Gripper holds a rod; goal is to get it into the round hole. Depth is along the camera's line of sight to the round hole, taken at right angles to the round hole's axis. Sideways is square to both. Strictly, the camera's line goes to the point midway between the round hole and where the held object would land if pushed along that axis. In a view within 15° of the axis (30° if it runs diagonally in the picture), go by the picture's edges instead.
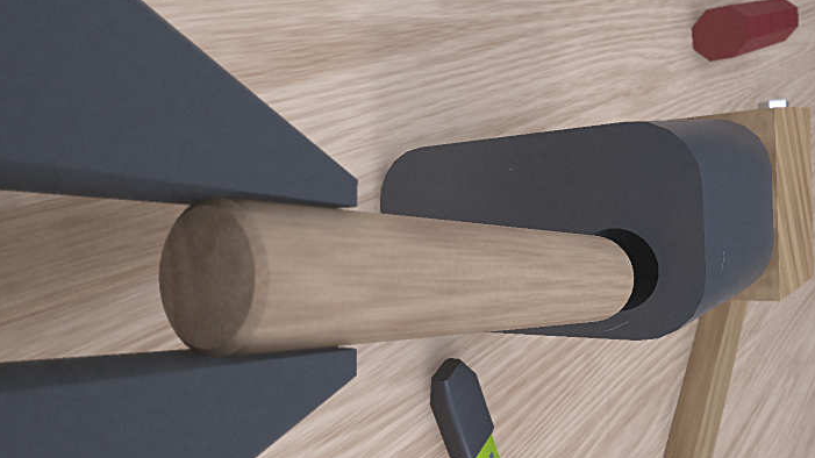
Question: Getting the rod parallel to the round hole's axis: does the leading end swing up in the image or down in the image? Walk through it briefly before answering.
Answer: Leading end at (591, 278)
50 mm back along its center line: (434, 278)
If it were straight, that would be at (434, 338)
The difference has a component of 55.4 px up in the image
At about 7.92 px/mm, that's 55.4 / 7.92 = 7.0 mm
Its back end leans asin(7.0 / 50) = 8° that way, so its leading end points down in the image
Answer: Up
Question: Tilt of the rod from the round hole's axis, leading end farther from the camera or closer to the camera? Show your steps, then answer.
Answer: Leading end at (591, 278)
50 mm back along its center line: (434, 278)
If it were straight, that would be at (434, 338)
The difference has a component of 20.6 px closer to the camera
At about 6.61 px/mm, that's 20.6 / 6.61 = 3.1 mm
Its back end leans asin(3.1 / 50) = 4° that way, so its leading end points farther from the camera
Answer: Farther
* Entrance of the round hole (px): (614, 269)
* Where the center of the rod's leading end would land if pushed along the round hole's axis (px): (614, 269)
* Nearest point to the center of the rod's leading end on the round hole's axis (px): (591, 278)
